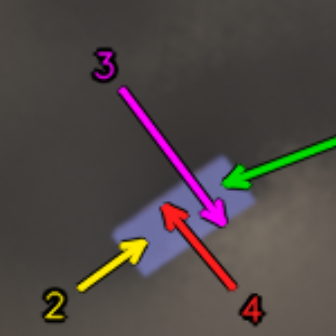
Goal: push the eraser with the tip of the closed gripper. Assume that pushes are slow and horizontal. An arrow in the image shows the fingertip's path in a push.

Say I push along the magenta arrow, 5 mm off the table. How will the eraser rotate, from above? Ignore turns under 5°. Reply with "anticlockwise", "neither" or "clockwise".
clockwise

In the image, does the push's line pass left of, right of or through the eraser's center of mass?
Right of it

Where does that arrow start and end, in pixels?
From (122, 90) to (222, 222)
